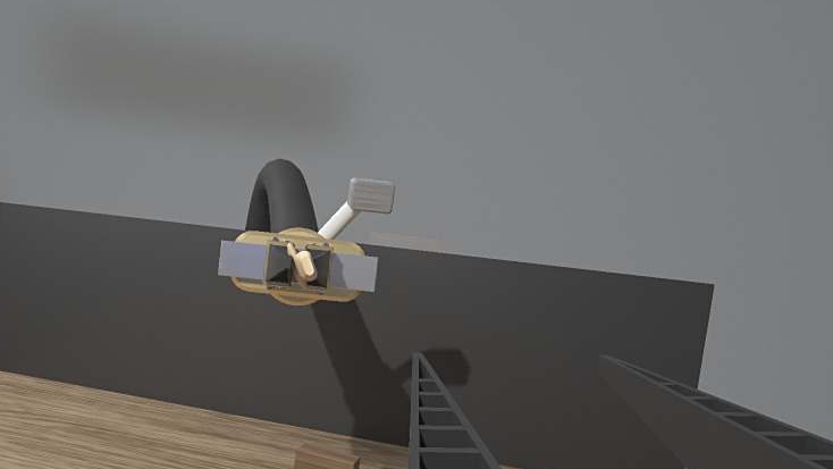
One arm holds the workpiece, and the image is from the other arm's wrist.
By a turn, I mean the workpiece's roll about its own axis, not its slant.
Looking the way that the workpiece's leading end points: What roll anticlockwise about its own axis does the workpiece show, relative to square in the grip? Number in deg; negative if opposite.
-26
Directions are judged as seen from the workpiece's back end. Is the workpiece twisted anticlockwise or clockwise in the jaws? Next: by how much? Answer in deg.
Clockwise, 26°
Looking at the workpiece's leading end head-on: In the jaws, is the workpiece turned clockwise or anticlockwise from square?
Anticlockwise
